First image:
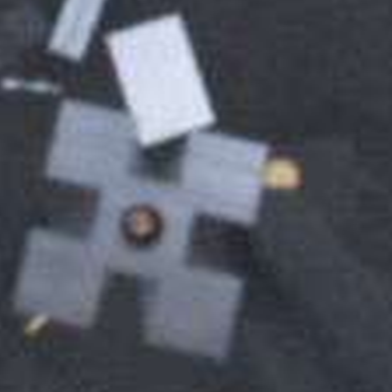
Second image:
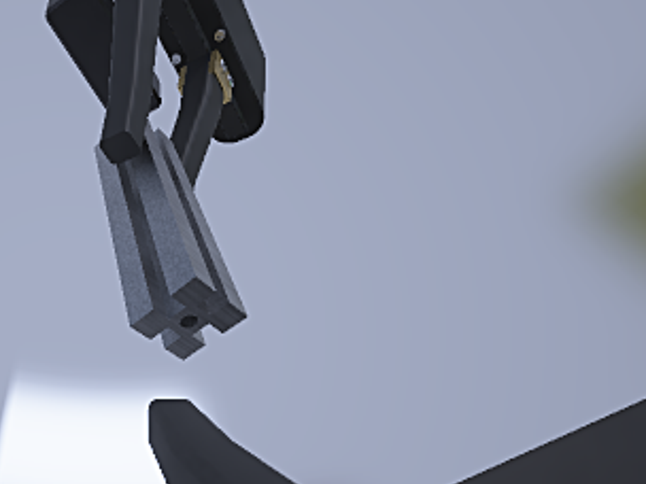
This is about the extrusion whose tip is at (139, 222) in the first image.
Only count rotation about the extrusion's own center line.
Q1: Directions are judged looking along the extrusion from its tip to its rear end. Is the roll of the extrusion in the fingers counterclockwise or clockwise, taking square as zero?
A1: Counterclockwise
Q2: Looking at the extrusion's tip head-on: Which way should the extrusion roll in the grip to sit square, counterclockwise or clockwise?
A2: Clockwise
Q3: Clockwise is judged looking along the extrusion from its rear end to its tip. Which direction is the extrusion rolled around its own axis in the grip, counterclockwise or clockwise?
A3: Clockwise
